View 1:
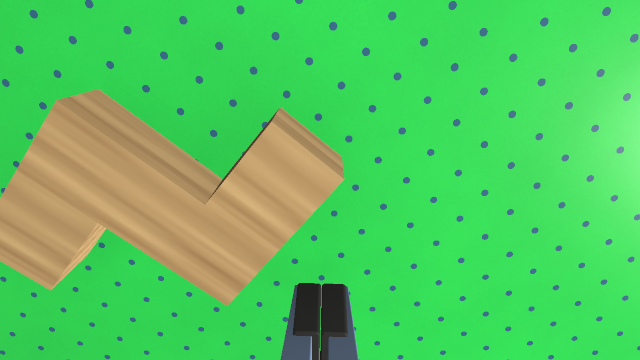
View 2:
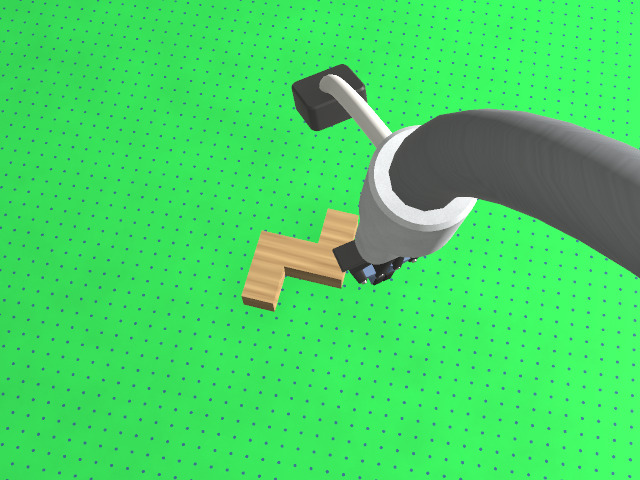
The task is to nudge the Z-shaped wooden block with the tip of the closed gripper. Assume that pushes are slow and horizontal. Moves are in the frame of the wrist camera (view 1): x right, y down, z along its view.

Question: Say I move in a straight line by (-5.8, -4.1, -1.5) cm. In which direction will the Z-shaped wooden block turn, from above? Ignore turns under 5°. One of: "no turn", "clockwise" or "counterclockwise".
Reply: no turn
